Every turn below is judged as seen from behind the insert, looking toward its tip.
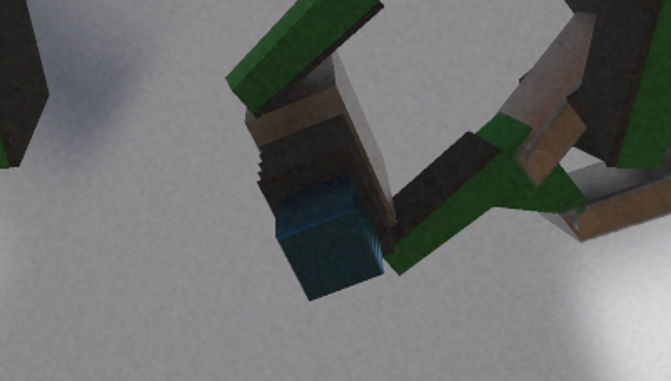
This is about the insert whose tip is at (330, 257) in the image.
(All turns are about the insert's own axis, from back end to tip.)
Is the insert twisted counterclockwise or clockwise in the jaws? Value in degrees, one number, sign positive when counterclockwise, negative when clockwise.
16
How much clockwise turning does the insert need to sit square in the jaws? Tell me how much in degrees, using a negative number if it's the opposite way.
16
